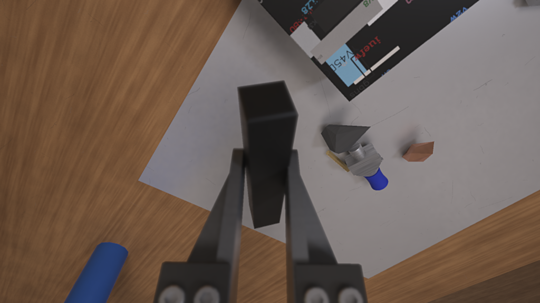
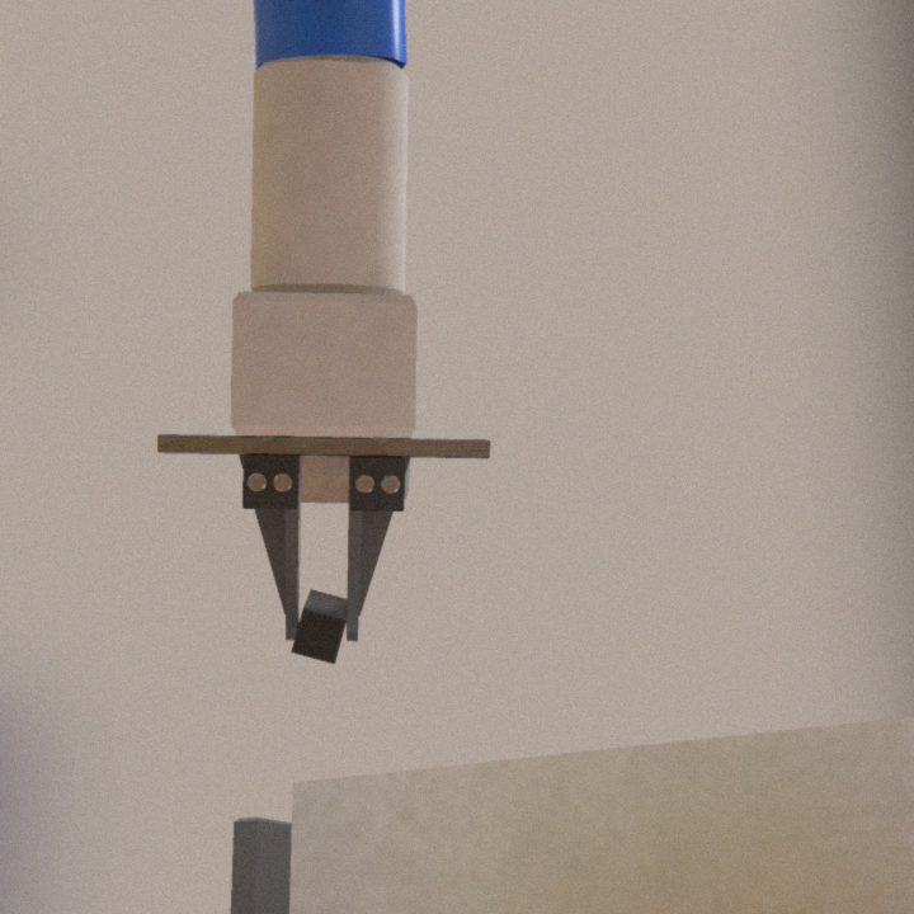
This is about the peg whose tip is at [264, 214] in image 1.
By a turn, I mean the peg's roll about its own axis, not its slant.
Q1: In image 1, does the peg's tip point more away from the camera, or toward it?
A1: Away
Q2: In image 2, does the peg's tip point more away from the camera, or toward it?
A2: Toward
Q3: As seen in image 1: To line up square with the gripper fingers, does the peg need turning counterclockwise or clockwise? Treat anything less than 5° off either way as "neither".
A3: Clockwise
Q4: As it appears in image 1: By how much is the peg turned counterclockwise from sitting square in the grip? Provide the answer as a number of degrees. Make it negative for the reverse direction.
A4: 14
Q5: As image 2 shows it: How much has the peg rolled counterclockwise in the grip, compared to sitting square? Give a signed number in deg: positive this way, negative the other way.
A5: -14
